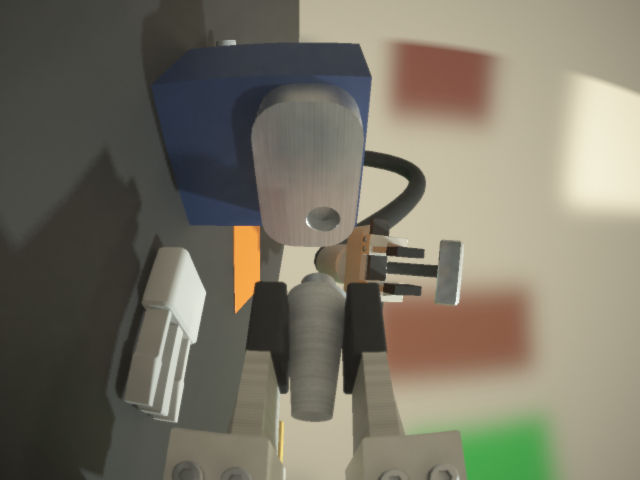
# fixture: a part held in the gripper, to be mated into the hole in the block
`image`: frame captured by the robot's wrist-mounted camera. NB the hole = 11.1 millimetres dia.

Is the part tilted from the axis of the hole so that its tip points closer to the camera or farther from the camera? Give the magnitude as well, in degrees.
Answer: Closer, 0.1°

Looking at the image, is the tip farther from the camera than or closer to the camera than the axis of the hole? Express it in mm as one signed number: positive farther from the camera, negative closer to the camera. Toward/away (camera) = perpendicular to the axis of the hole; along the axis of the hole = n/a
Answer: -1.9

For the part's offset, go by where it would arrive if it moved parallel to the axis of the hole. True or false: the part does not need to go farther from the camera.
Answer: False

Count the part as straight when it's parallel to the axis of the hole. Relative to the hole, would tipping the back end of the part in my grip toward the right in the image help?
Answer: Yes

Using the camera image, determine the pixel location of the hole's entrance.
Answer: [323, 219]

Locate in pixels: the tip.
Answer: [318, 282]

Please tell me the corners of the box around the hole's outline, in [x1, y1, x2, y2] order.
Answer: [306, 207, 339, 231]

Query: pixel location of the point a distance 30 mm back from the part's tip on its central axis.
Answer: [313, 385]

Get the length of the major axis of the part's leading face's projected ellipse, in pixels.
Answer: 33 px

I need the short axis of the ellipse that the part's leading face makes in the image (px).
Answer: 20 px

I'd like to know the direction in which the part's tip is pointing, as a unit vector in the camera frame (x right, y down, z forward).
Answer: [0.04, -0.72, 0.69]

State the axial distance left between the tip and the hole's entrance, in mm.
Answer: 27.8 mm

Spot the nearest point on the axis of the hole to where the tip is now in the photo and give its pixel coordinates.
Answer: [323, 287]

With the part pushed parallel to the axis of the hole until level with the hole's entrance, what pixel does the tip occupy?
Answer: [318, 215]
